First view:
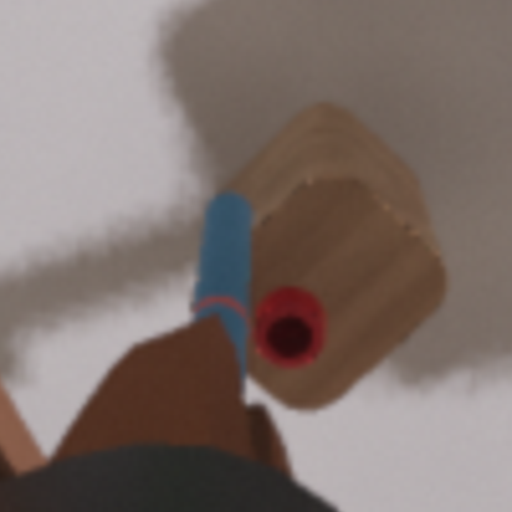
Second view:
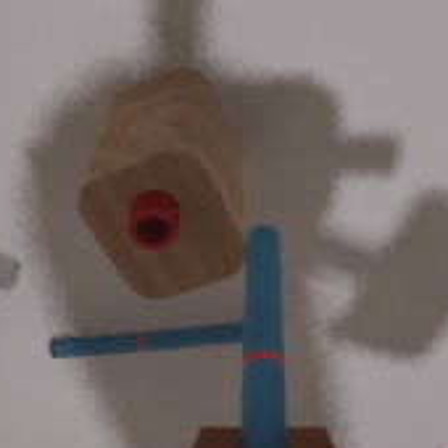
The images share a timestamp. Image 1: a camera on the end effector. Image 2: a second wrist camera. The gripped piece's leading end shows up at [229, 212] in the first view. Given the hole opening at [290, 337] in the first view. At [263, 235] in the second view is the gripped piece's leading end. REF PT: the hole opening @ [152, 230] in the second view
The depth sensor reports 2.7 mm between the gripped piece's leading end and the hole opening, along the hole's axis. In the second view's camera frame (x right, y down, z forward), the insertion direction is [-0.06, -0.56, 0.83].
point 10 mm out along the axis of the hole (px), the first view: [289, 362]
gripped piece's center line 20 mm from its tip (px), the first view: [224, 263]
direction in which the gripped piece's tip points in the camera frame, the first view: [-0.02, -0.25, 0.97]
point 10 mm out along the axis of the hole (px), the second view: [149, 258]
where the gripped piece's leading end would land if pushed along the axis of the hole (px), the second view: [262, 228]
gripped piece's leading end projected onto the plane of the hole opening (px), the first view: [230, 206]
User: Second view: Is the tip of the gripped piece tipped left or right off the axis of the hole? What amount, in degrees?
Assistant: 3.4° right
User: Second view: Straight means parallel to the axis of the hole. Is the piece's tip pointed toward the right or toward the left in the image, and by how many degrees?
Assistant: Toward the right, 3.4°
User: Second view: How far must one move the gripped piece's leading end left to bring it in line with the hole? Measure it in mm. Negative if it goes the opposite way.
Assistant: 24.4
